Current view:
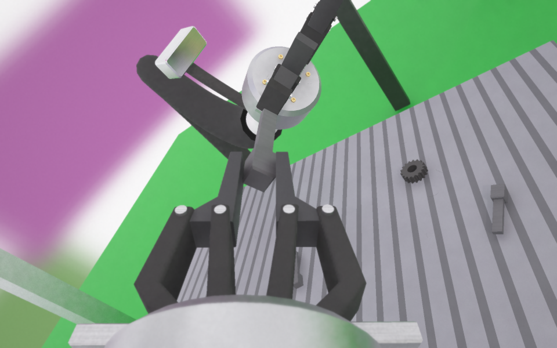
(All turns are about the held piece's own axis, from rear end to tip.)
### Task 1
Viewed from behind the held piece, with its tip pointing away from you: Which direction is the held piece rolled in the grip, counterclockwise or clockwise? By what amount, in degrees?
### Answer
clockwise, 29.1 degrees
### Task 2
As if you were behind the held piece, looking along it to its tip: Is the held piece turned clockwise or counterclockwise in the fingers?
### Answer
clockwise
